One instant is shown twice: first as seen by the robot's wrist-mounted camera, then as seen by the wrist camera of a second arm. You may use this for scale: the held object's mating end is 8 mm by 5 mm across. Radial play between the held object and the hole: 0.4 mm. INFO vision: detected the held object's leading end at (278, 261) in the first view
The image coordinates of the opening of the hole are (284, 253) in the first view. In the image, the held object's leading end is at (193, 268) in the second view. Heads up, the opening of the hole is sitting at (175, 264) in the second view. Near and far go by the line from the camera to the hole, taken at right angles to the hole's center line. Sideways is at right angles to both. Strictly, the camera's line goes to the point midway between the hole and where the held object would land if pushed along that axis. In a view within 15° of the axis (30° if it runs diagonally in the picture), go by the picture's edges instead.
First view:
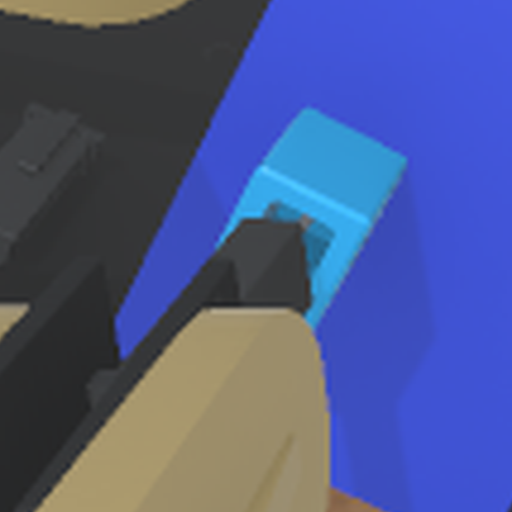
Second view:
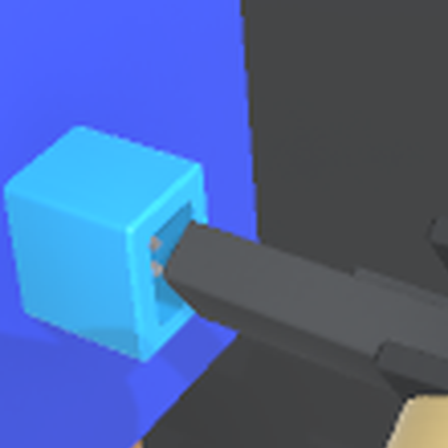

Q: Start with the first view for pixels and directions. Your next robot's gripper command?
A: Turn the held object 30° clockwise, as seen from its tail end. Then guide it straight in.
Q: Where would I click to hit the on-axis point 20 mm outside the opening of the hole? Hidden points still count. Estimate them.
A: (193, 388)
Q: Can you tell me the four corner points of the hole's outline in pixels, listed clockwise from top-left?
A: (271, 197), (337, 230), (295, 308), (231, 276)
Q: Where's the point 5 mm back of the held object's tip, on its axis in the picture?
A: (256, 291)
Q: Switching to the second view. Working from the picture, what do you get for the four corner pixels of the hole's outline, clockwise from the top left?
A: (148, 238), (191, 197), (200, 288), (158, 330)
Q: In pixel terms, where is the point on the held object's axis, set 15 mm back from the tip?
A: (369, 333)
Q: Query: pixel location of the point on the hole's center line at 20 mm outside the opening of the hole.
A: (415, 351)
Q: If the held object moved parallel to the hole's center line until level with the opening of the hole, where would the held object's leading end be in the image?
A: (174, 261)
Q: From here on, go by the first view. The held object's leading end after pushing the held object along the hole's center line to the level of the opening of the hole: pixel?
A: (285, 251)
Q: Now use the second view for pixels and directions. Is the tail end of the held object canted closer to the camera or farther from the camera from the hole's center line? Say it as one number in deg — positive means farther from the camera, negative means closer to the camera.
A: -2
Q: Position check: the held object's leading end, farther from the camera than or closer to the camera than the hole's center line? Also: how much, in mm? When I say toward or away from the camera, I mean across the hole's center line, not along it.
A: closer, 0.2 mm
